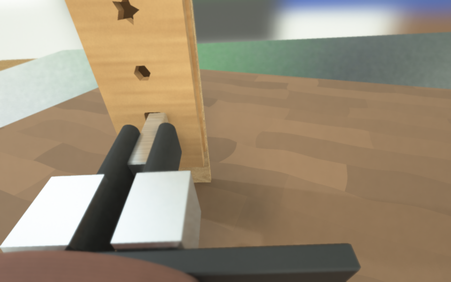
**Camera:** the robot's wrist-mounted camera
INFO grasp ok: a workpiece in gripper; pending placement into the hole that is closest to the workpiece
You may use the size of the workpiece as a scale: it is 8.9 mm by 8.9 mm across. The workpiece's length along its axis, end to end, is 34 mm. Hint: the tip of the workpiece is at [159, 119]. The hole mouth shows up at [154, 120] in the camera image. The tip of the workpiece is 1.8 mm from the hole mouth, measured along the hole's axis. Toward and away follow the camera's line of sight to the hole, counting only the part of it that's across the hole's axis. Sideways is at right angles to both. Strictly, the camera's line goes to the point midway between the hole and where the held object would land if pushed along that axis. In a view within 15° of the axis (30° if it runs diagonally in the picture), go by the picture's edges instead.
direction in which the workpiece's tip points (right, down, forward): [-0.01, -0.68, 0.74]
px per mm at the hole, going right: 2.0
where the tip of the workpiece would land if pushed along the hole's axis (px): [160, 117]
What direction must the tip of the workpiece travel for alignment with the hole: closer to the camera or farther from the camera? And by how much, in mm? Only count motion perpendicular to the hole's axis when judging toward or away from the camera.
farther, 3.4 mm
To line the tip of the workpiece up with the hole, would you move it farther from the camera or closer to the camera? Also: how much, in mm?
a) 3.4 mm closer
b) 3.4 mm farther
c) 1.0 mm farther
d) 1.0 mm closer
b
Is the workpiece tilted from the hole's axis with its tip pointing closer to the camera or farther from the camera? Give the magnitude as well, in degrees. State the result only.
closer, 6 degrees
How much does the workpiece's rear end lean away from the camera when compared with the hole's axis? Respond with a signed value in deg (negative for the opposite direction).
+6
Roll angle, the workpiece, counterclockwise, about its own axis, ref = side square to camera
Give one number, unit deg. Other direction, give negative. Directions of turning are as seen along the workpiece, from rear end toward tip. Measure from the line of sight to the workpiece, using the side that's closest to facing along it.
+30
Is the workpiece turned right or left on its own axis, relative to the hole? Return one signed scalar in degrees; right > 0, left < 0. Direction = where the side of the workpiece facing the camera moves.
-1
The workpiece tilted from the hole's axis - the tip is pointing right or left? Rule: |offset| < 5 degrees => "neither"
left
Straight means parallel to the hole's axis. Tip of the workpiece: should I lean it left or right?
Right.
